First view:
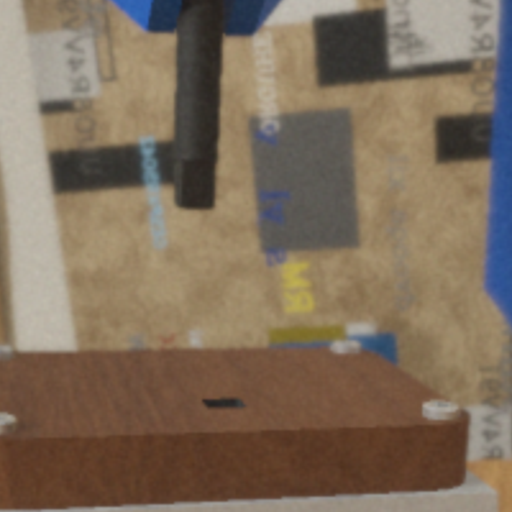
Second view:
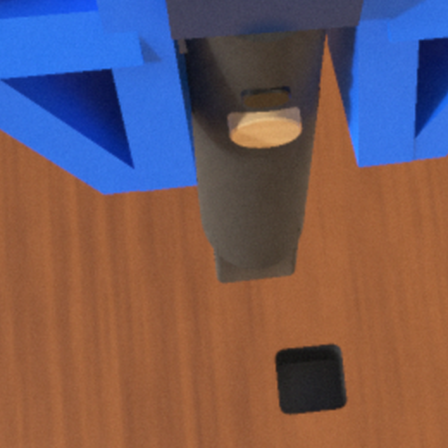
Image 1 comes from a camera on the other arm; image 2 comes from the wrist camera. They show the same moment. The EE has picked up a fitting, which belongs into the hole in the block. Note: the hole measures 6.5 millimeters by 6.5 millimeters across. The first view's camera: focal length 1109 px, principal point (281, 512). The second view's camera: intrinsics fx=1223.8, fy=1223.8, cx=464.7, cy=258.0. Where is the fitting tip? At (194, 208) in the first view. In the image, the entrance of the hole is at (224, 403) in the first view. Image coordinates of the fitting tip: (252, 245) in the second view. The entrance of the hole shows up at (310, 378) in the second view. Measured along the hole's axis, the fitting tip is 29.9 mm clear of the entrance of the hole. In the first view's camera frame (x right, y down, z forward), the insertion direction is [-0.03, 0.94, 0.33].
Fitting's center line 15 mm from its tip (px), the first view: (197, 105)
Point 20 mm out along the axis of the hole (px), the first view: (225, 277)
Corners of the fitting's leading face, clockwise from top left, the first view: (175, 206), (206, 208), (213, 210), (180, 209)
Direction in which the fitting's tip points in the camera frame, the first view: [-0.06, 0.95, 0.31]
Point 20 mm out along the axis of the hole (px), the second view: (313, 330)
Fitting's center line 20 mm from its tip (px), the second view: (253, 138)
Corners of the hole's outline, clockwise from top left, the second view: (273, 349), (340, 342), (348, 408), (280, 415)
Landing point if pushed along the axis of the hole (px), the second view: (262, 337)
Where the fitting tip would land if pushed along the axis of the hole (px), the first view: (193, 397)
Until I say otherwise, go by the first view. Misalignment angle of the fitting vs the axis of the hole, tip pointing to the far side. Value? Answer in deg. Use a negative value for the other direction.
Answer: -1
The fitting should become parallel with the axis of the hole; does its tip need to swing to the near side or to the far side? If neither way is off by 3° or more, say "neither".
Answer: neither
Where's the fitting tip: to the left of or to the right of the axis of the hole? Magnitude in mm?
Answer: Left, 4.9 mm
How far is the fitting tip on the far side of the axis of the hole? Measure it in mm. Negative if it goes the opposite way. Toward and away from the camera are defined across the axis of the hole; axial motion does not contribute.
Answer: 3.8
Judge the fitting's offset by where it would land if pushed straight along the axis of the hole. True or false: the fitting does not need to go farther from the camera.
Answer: True
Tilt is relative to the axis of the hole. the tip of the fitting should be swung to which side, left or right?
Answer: right
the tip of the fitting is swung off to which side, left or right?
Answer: left
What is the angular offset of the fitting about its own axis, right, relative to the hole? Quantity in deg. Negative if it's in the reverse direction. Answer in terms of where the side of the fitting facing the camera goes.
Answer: 2
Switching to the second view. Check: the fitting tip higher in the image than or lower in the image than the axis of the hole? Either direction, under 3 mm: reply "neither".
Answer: Higher
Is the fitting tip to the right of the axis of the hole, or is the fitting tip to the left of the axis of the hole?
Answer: Left
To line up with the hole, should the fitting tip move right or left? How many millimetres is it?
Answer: Right, 4.8 mm
